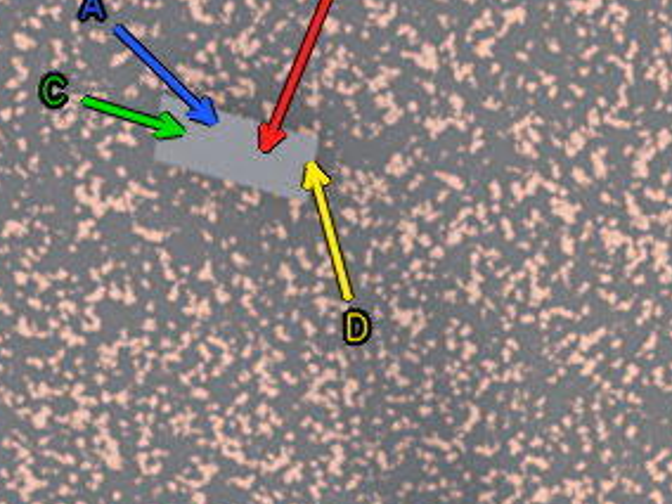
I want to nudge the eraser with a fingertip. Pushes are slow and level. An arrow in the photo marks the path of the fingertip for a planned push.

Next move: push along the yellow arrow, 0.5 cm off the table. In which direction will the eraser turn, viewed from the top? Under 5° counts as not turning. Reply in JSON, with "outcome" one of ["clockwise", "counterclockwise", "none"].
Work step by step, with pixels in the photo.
The push goes from (347, 296) to (311, 165).
In the photo, it goes mostly up.
The center of mass is at (241, 150).
The push's line passes right of the center of mass.
Pushing up, right of the center of mass, turns it counterclockwise.
Answer: {"outcome": "counterclockwise"}
